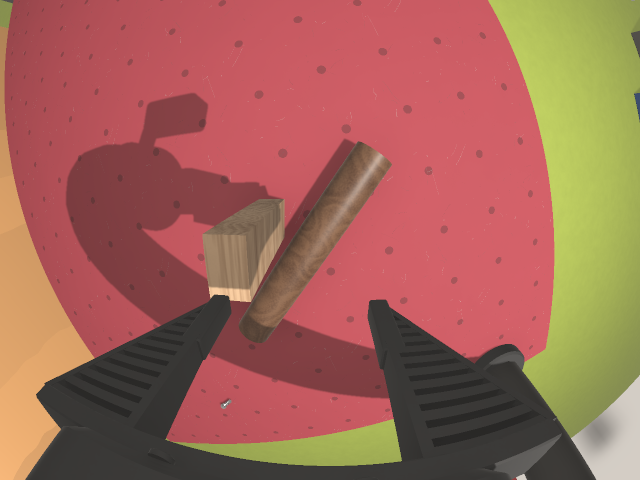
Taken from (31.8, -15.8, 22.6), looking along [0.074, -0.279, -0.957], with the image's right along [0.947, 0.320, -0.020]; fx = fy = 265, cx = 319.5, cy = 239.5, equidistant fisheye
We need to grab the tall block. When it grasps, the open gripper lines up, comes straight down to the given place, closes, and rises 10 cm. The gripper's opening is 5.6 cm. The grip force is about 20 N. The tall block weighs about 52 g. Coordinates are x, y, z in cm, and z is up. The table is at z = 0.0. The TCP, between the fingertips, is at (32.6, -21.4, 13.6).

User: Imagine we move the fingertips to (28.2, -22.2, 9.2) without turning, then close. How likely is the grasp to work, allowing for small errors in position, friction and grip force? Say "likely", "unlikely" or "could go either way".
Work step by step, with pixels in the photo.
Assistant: Open fingertips: (185, 253) and (275, 256)
Their height above the table: 9.2 cm
Way in: clear.
The fingers overlap it by 2.4 cm from their tips.
Width at the pads: 2.3 cm
Once gripped, the pads press on it head-on.
Weight: about 52 g
Center of mass: (255, 235), 0.1 cm horizontally from the middle of where it's gripped
The pads can hold that.
Answer: likely

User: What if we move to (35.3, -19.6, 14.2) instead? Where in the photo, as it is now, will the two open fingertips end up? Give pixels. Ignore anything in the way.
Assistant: (303, 297) and (448, 295)

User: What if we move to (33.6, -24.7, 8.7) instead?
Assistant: (261, 313) and (350, 315)

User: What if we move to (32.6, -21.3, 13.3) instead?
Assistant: (233, 300) and (367, 304)

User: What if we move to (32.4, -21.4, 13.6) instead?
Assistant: (226, 303) and (363, 307)

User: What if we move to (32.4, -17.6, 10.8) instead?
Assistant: (263, 203) and (386, 205)

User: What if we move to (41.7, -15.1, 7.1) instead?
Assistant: (432, 206) and (501, 211)

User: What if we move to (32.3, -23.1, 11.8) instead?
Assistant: (230, 311) and (343, 316)

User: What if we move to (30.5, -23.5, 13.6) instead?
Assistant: (182, 324) and (301, 335)
